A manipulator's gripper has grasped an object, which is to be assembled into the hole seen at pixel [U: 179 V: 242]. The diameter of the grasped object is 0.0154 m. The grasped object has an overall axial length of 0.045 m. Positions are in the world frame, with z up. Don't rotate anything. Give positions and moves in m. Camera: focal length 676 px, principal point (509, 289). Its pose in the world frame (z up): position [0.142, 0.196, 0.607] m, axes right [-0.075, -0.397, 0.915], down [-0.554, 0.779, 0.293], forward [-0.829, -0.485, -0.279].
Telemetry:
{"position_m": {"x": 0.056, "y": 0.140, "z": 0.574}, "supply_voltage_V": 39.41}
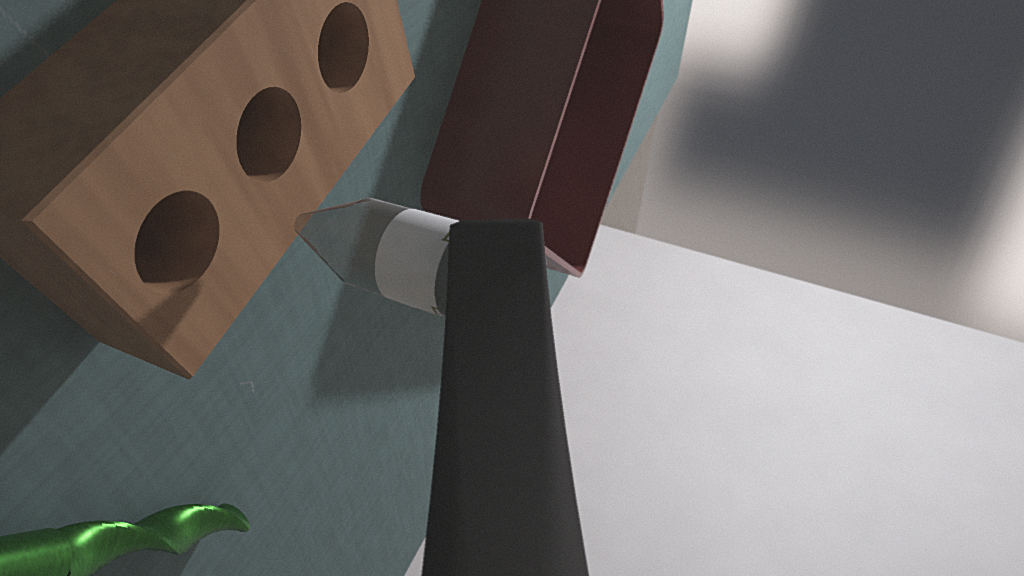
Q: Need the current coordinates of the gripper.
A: {"x": 0.056, "y": 0.140, "z": 0.574}

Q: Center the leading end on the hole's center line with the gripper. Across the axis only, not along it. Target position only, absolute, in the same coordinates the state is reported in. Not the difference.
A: {"x": 0.066, "y": 0.156, "z": 0.574}
